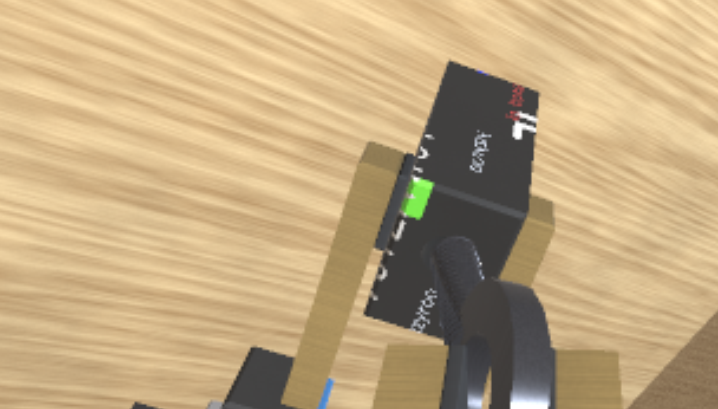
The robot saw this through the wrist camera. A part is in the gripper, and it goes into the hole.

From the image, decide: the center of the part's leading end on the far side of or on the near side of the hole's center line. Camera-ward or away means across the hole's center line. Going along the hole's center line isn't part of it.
Near side

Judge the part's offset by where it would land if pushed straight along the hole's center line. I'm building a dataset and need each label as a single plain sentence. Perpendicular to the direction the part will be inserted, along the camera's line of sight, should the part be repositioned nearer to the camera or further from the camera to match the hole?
It should be repositioned further from the camera.

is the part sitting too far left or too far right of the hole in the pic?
too far right

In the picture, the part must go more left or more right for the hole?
More left

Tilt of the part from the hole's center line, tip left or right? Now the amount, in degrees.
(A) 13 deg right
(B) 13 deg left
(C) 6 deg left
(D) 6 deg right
B

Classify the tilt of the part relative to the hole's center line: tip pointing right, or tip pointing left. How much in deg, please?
Left, 13 deg

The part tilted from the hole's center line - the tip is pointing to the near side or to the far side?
Far side

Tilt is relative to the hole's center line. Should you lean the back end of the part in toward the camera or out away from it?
away

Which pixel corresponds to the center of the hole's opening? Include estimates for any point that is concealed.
(446, 256)

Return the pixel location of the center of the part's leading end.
(454, 255)

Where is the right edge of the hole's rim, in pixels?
(471, 261)

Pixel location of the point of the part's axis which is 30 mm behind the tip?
(480, 379)

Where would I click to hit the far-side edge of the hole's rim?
(442, 275)

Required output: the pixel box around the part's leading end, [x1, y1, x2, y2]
[430, 235, 477, 275]

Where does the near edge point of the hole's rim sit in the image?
(450, 237)

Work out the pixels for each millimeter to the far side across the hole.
4.6

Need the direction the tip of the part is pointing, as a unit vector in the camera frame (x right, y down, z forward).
[-0.19, -0.41, 0.89]

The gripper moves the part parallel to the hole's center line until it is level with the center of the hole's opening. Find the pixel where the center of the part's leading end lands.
(458, 235)

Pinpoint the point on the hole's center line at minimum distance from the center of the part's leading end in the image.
(442, 276)
